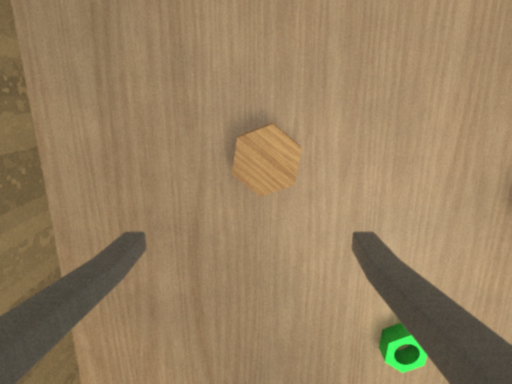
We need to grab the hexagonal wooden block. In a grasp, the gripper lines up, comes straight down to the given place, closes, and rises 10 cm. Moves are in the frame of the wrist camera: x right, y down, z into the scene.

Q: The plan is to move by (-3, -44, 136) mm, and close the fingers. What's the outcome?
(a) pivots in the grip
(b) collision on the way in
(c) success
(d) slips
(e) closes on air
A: c

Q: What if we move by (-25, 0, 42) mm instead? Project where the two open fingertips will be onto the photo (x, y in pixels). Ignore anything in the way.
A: (127, 230) and (287, 230)

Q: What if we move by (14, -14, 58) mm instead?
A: (197, 206) and (347, 205)

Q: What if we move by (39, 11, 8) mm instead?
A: (231, 260) and (429, 261)

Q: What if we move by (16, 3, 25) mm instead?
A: (190, 239) and (367, 239)
